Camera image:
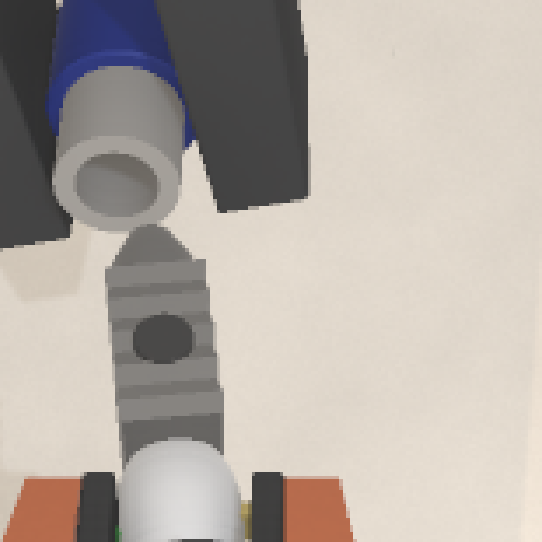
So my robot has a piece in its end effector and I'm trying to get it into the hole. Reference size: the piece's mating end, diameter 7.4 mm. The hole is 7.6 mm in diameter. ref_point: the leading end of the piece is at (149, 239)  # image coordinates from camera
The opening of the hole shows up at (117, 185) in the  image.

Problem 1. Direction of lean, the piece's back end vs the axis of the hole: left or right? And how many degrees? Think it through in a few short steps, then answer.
Tip at (149, 239)
30 mm back along its center line: (181, 533)
If it were straight, that would be at (130, 508)
The difference has a component of 54.2 px right
At about 13.11 px/mm, that's 54.2 / 13.11 = 4.1 mm
Its back end leans asin(4.1 / 30) = 8° that way, so its tip points left
Final answer: Right, 8°
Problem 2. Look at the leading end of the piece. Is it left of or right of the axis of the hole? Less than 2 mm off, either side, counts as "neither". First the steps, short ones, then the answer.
Tip at (149, 239), hole at (117, 185)
Gap along the axis ≈ 7.3 mm
Pushed straight in, it lands at (153, 184)
Its miss has a component of 36.6 px right
Scale that way ≈ 11.25 px/mm
Offset = 36.6 / 11.25 = 3.3 mm
Final answer: Right
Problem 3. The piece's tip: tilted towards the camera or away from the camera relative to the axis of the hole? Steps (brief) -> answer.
Tip at (149, 239)
30 mm back along its center line: (181, 533)
If it were straight, that would be at (130, 508)
The difference has a component of 25.9 px away from the camera
At about 8.21 px/mm, that's 25.9 / 8.21 = 3.2 mm
Its back end leans asin(3.2 / 30) = 6° that way, so its tip points towards the camera
Final answer: Towards
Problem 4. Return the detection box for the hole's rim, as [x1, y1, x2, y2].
[74, 153, 159, 217]
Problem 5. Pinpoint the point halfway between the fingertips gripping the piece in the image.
(186, 522)
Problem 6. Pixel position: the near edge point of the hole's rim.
(119, 153)
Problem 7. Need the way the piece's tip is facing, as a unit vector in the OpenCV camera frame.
[-0.12, -0.81, 0.57]
